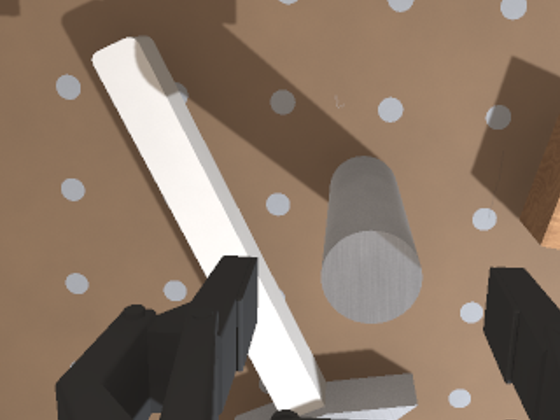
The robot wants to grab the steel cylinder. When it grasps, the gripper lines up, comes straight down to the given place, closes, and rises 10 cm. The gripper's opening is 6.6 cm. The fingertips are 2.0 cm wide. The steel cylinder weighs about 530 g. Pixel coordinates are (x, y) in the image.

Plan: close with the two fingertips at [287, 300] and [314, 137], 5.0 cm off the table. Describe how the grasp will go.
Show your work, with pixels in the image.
Way in: clear.
The fingers overlap it by 4.1 cm from their tips.
They only catch its edge, so the first finger pushes it aside.
Answer: A finger catches its edge, and pushes it aside.
